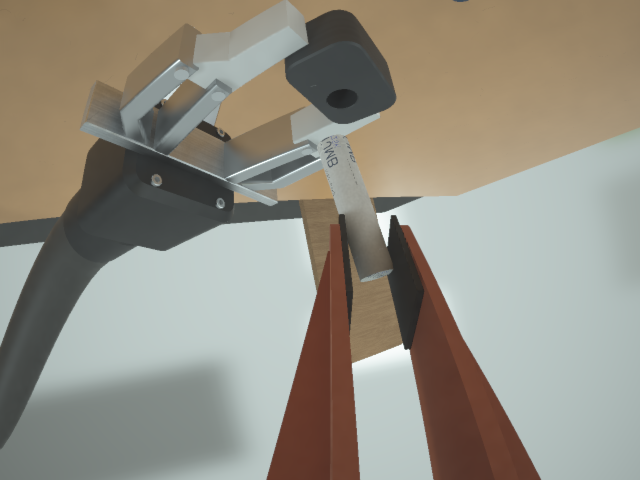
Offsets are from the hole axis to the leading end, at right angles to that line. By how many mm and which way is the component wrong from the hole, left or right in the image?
5.2 mm left
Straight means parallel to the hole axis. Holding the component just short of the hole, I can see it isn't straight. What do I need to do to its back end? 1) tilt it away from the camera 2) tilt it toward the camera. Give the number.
2
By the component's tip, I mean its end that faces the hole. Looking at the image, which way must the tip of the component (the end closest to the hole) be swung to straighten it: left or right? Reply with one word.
right
